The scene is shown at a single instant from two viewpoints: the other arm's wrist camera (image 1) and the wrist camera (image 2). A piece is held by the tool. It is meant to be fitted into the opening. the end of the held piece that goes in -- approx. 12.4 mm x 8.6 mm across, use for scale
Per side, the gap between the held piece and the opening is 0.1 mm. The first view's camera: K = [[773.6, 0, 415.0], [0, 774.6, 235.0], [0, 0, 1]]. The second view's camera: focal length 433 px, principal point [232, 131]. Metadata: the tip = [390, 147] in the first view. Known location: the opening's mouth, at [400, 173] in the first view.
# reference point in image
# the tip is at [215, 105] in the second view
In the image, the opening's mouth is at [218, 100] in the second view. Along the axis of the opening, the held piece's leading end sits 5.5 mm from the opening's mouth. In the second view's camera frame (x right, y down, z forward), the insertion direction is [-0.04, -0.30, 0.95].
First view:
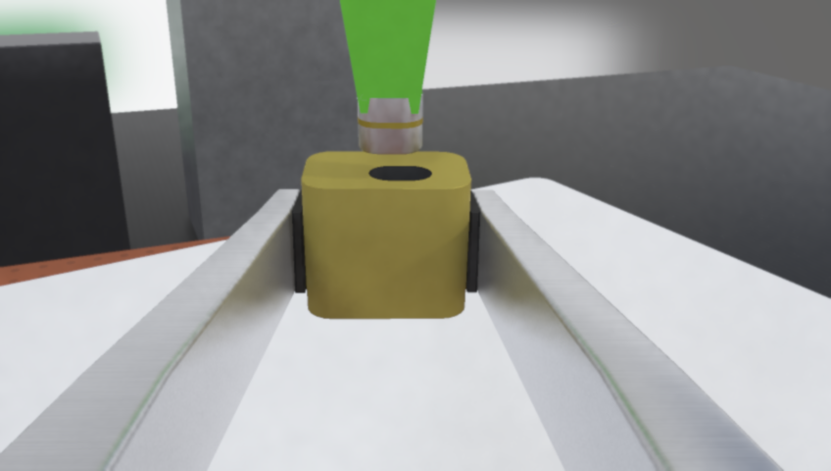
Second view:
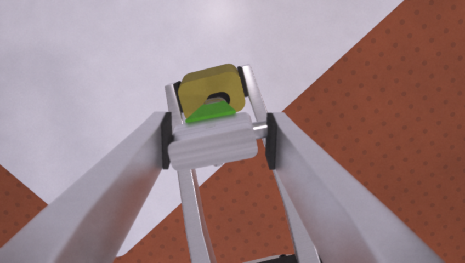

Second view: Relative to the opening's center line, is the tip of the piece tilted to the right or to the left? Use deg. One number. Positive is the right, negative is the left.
1

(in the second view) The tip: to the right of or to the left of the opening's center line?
Left

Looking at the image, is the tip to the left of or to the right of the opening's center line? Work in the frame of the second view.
Left

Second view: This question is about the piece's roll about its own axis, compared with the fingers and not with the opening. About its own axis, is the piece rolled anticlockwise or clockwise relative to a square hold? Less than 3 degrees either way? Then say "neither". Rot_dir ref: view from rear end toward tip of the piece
Anticlockwise

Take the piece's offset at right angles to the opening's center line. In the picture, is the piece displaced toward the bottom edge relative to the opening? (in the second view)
Yes

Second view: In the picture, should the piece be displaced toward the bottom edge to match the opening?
No

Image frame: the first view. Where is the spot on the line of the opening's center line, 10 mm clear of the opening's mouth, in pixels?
[400, 124]

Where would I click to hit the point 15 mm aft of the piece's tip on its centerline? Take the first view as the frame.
[389, 71]

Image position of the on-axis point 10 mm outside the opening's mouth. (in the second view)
[218, 105]

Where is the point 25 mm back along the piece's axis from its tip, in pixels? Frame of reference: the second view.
[214, 118]

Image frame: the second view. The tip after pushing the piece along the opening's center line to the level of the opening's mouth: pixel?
[215, 103]

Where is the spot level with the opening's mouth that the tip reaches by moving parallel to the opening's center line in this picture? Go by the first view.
[390, 174]
